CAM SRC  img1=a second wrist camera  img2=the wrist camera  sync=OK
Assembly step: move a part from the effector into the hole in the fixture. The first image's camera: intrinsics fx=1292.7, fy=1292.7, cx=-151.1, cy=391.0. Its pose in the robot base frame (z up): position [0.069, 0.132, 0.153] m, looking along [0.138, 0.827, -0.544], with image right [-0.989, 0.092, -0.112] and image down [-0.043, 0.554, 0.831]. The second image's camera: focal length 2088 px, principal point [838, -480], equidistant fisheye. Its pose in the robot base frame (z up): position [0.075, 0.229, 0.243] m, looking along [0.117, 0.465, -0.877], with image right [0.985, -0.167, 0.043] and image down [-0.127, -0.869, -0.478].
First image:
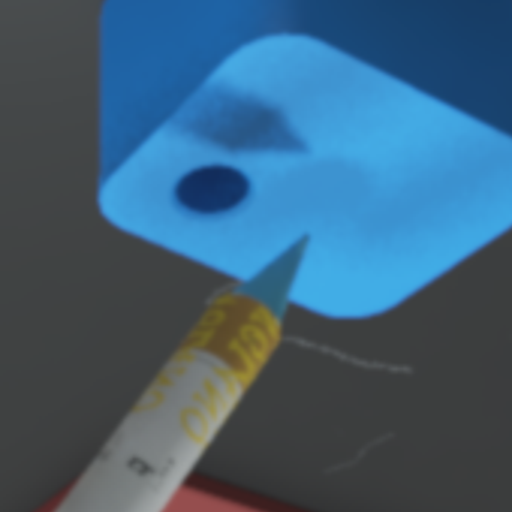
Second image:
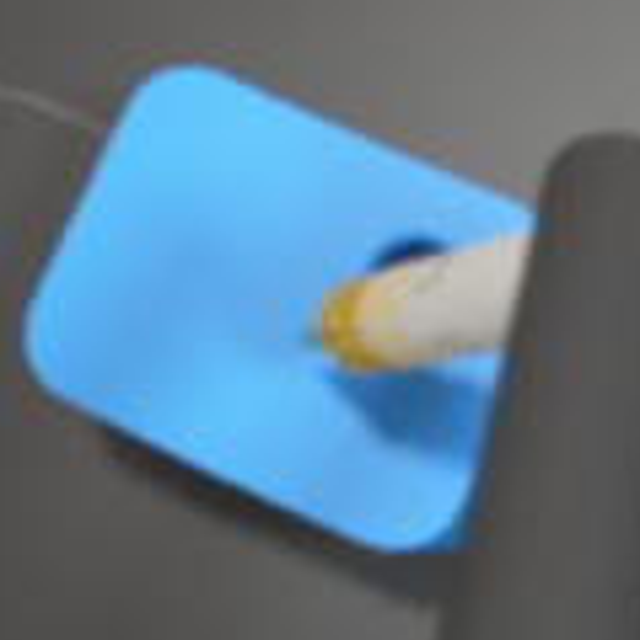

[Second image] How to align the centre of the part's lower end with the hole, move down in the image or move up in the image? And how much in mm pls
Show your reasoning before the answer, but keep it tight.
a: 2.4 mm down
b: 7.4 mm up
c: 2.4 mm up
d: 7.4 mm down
Leading end at [301, 339], hole at [415, 285]
Gap along the axis ≈ 11.9 mm
Pushed straight in, it lands at [326, 352]
Its miss has a component of 72.6 px down in the image
Scale that way ≈ 9.83 px/mm
Offset = 72.6 / 9.83 = 7.4 mm
Final answer: b
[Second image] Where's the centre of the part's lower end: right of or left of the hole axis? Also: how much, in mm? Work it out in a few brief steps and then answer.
Leading end at [301, 339], hole at [415, 285]
Gap along the axis ≈ 11.9 mm
Pushed straight in, it lands at [326, 352]
Its miss has a component of 85.9 px left
Scale that way ≈ 10.01 px/mm
Offset = 85.9 / 10.01 = 8.6 mm
Final answer: 8.6 mm left
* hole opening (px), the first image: [212, 193]
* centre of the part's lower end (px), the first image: [307, 236]
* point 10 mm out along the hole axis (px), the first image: [215, 253]
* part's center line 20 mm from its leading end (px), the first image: [229, 344]
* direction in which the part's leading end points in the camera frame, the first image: [0.60, -0.66, 0.46]
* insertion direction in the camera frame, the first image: [0.11, -0.83, 0.54]
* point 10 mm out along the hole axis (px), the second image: [399, 271]
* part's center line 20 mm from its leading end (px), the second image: [377, 323]
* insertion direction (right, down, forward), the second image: [-0.04, 0.48, 0.88]
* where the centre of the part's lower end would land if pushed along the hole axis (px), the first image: [299, 163]
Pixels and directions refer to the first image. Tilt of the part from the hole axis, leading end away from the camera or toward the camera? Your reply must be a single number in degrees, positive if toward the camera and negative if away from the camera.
-12
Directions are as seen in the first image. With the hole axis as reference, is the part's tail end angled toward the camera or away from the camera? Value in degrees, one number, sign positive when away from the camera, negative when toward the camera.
-12
